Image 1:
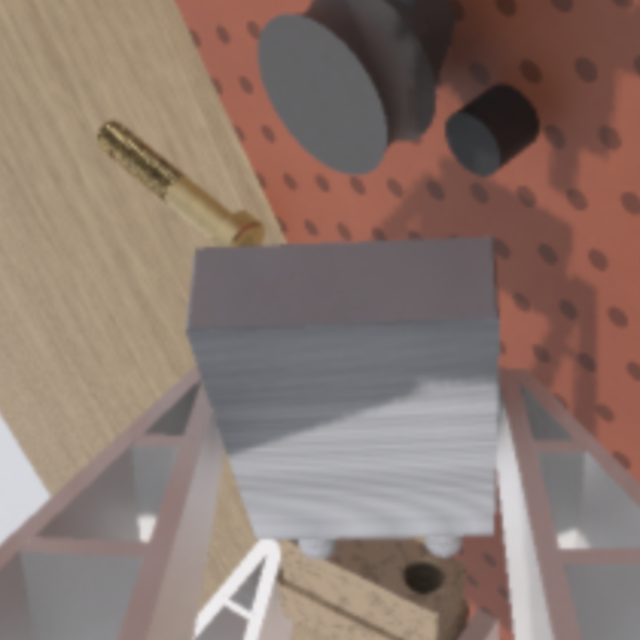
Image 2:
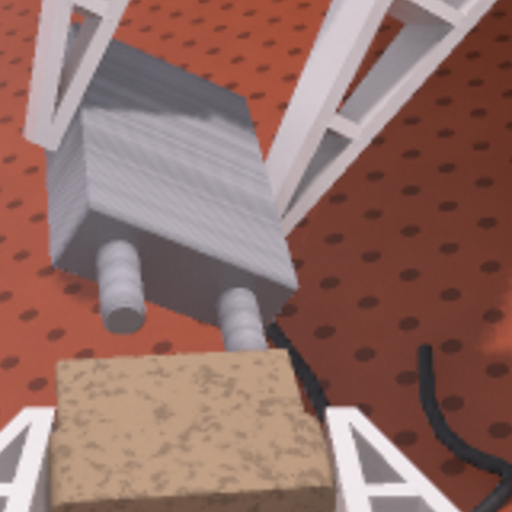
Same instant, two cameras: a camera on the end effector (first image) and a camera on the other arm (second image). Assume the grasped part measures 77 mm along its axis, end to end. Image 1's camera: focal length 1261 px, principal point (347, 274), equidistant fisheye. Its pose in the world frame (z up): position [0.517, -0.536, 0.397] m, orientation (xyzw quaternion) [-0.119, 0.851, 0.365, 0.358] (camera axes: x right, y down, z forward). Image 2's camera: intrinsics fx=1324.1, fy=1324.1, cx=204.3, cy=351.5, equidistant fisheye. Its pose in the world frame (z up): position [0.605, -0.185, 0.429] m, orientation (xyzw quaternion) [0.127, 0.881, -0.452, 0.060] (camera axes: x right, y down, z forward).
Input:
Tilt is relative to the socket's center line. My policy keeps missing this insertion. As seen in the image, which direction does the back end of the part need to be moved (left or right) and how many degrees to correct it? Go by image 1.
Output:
Right, 3 degrees
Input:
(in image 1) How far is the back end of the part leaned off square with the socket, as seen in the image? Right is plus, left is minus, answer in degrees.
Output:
-3°
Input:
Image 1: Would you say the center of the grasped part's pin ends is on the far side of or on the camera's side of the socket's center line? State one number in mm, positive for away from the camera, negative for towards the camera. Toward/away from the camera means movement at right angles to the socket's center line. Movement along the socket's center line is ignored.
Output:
-3.1
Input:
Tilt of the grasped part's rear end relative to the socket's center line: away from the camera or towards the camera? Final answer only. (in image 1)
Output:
Towards
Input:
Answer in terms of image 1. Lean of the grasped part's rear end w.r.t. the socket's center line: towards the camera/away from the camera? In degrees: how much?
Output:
5 degrees towards
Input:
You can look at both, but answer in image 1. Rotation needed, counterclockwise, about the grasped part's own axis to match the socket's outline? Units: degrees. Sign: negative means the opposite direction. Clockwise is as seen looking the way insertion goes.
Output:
-29
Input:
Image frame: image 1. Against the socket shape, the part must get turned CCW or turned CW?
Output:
CW
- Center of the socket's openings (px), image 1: (370, 550)
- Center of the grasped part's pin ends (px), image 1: (381, 543)
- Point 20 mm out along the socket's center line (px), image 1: (368, 492)
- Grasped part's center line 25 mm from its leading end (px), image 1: (371, 477)
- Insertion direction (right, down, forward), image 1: [0.03, 0.66, 0.75]
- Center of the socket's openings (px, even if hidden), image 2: (172, 386)
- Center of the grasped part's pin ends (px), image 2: (188, 344)
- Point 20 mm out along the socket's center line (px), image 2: (160, 309)
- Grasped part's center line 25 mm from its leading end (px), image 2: (171, 244)
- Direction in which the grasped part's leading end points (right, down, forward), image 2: [0.12, 0.67, -0.74]
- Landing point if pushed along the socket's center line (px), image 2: (194, 376)
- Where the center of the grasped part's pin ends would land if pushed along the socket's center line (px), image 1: (381, 564)
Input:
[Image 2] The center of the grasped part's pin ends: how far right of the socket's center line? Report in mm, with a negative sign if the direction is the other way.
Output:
3.4
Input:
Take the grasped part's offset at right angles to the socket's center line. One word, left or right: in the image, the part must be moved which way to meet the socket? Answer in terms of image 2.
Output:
left
